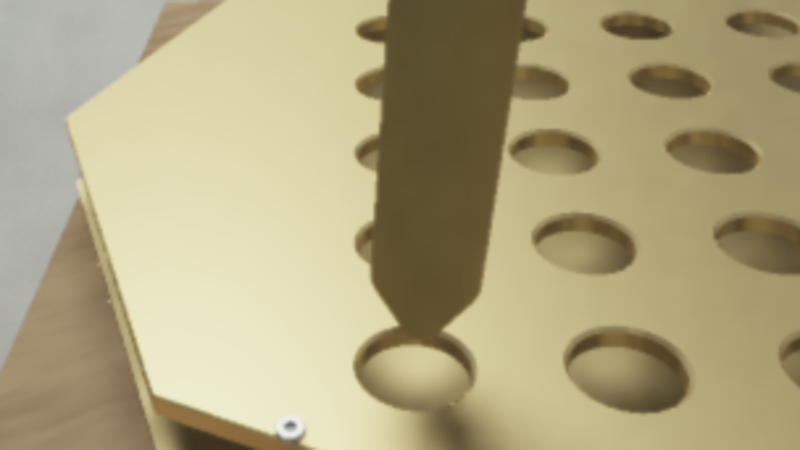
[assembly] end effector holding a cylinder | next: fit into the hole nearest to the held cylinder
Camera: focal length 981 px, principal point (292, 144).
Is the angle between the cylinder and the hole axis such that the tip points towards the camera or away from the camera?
Away
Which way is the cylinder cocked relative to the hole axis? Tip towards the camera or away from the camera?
Away
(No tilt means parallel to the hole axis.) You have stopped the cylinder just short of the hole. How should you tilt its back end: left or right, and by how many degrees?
Left, 3°
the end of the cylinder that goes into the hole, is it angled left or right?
left
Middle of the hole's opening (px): (414, 365)
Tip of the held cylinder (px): (420, 324)
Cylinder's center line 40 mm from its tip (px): (447, 76)
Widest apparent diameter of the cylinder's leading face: 42 px
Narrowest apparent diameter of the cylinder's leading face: 29 px
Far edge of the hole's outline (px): (415, 327)
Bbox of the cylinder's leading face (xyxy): [399, 310, 441, 339]
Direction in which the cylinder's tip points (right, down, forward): [0.00, 0.82, 0.58]
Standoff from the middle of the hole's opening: 8 mm
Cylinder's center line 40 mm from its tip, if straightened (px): (427, 62)
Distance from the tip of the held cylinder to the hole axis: 1 mm
